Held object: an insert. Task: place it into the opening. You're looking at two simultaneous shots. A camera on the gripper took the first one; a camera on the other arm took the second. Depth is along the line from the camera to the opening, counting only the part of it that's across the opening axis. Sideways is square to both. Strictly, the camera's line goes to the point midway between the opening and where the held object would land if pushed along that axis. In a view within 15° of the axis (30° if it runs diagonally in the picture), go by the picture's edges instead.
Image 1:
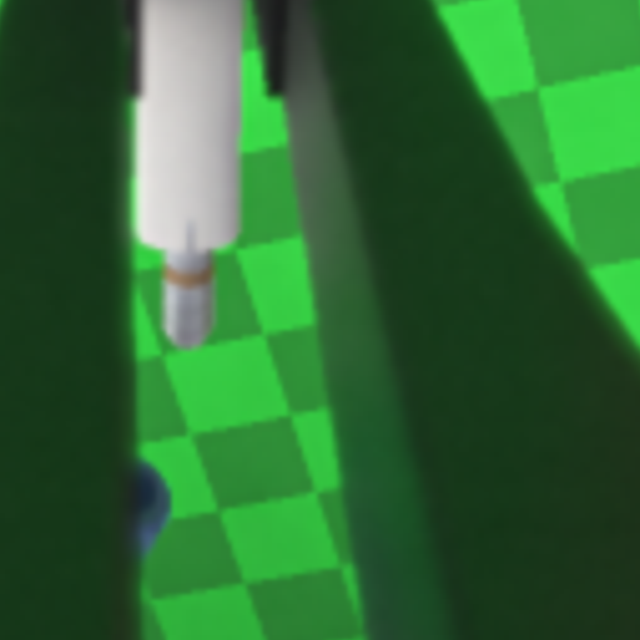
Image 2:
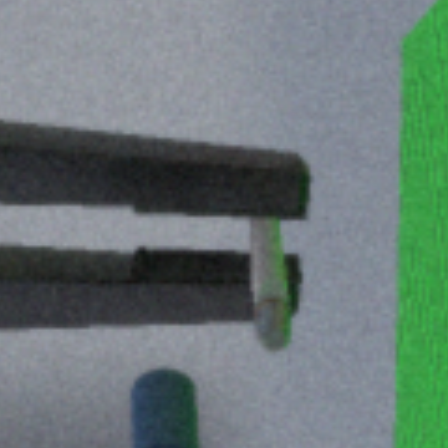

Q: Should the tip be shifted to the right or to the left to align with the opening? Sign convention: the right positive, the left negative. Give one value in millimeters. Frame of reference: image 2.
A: -13.0
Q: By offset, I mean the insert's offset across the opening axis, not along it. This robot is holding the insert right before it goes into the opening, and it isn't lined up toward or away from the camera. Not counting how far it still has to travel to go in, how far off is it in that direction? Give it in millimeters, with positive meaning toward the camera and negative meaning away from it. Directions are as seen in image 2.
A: +1.7 mm
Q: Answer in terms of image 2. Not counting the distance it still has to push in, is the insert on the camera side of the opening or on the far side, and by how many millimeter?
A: On the camera side, 1.7 mm.
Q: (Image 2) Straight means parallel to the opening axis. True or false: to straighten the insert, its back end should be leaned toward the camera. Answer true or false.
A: true
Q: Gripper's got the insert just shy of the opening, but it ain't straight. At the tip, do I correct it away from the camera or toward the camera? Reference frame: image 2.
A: Away
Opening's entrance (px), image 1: x=131, y=487
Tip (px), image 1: x=187, y=338
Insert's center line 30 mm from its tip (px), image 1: x=191, y=26
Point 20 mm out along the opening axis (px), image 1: x=239, y=311
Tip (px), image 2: x=273, y=340
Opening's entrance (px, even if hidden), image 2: x=163, y=388
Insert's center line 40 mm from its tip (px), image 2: x=265, y=238
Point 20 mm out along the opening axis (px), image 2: x=159, y=270
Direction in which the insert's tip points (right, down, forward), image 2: [-0.08, 0.49, -0.87]
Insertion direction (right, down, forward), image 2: [0.00, 0.80, -0.60]
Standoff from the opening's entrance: 4.5 mm
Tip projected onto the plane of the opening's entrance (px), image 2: x=277, y=368
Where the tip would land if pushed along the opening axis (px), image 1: x=166, y=374
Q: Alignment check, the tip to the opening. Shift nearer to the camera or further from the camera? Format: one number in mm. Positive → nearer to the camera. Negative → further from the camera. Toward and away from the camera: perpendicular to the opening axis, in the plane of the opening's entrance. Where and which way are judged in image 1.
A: 12.9
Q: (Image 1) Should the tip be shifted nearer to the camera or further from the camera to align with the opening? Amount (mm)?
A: Nearer, 12.9 mm
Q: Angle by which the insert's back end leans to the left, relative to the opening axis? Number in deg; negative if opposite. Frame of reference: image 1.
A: 23
